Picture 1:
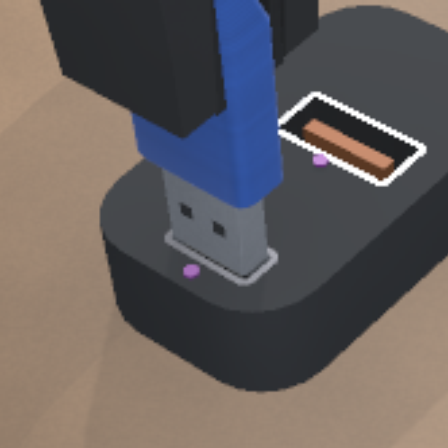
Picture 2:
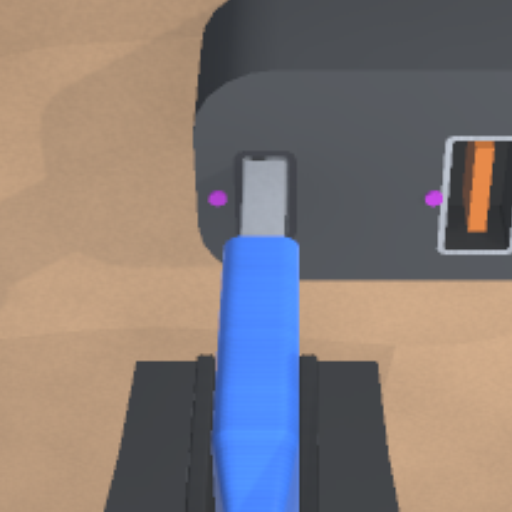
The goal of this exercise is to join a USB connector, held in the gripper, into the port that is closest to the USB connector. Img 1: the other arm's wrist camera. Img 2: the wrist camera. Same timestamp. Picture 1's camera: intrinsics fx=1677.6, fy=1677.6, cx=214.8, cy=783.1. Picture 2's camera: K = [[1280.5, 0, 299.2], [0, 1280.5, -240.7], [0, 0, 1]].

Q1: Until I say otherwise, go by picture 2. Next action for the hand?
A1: It's lined up and straight, so slide it straight in.
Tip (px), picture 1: x=220, y=246
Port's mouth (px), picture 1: x=220, y=247
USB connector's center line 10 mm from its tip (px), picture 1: x=211, y=179
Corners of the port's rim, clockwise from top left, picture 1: x=169, y=238, x=197, y=214, x=273, y=257, x=245, y=281
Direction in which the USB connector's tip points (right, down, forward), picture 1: [0.10, 0.50, 0.86]
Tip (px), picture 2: x=265, y=197
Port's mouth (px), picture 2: x=265, y=196
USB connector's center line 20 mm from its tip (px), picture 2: x=260, y=362
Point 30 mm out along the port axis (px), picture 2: x=258, y=461
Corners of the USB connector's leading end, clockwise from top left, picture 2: x=243, y=159, x=285, y=159, x=286, y=234, x=246, y=234
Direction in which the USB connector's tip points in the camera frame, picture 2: [0.00, -0.50, 0.86]
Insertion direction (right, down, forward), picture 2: [0.00, -0.50, 0.86]
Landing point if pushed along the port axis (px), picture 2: x=265, y=196
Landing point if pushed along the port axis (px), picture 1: x=220, y=247
